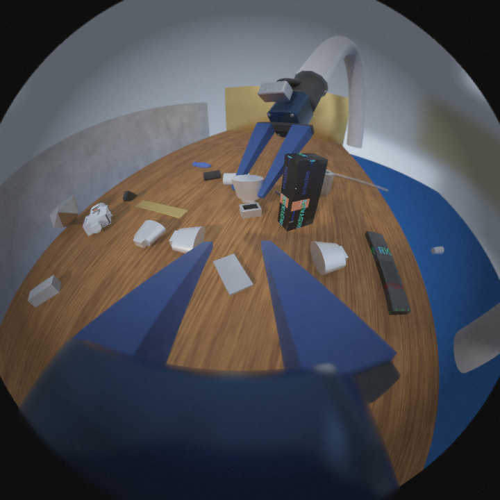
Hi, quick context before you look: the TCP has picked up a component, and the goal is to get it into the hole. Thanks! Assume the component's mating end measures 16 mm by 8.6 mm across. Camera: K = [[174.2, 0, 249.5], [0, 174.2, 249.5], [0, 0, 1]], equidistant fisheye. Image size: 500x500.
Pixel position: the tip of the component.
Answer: (249,201)

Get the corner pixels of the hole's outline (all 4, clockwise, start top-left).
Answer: (243,205), (255,204), (257,207), (244,209)

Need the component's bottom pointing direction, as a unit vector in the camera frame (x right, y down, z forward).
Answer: [0.09, 0.69, 0.72]

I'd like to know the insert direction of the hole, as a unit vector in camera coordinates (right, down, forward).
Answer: [0.00, 0.69, 0.72]

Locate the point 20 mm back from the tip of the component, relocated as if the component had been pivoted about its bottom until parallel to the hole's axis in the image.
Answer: (249,186)

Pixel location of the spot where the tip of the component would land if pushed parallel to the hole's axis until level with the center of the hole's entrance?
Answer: (249,205)

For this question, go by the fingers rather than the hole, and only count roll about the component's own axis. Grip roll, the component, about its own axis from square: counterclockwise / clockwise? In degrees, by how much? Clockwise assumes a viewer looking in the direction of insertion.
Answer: Can't tell exactly from this view: somewhere between 11° clockwise and 24° counterclockwise. I'd look again from closer, or from another side.

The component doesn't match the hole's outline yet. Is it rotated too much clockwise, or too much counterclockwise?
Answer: It's rotated too much clockwise.

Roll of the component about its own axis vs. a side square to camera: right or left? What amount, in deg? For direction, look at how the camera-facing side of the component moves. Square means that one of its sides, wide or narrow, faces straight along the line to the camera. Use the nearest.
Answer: Hard to tell from this view: somewhere between 29° left and 6° right. A closer look or another angle would help.

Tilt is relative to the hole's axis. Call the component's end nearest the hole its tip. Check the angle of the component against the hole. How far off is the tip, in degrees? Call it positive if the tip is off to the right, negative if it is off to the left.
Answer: +5°

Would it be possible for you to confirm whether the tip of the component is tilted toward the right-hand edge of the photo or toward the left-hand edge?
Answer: It is tilted toward the right-hand edge.

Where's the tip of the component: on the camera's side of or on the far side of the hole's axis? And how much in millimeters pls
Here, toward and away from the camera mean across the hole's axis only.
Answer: Can't tell exactly from this view: probably between 3 mm to the camera's side and 8 mm to the far side. I'd look again from closer, or from another side.
